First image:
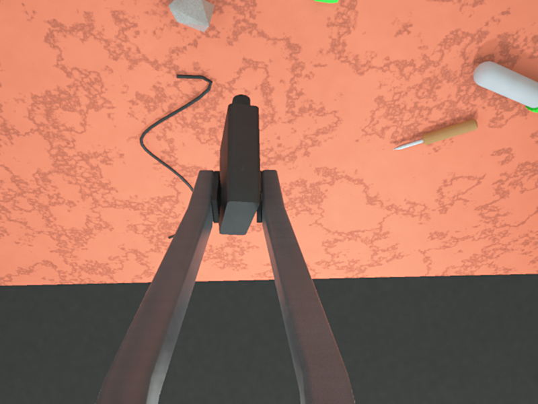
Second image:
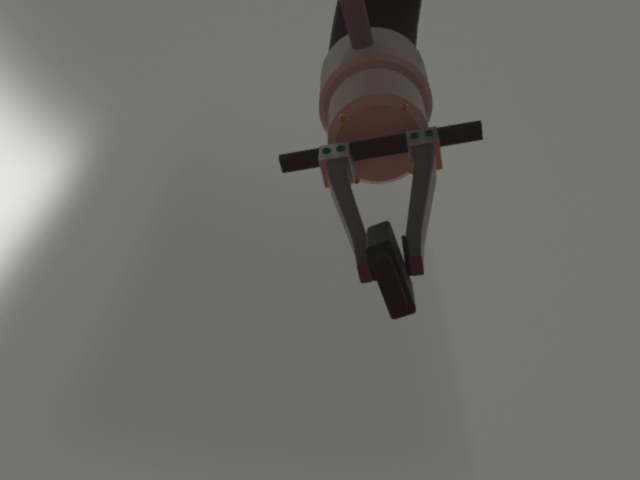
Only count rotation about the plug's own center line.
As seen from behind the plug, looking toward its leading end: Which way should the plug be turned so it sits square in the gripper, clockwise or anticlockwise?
anticlockwise

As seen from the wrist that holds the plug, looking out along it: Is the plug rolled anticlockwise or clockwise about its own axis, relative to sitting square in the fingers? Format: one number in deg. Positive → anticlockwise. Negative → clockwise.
-11
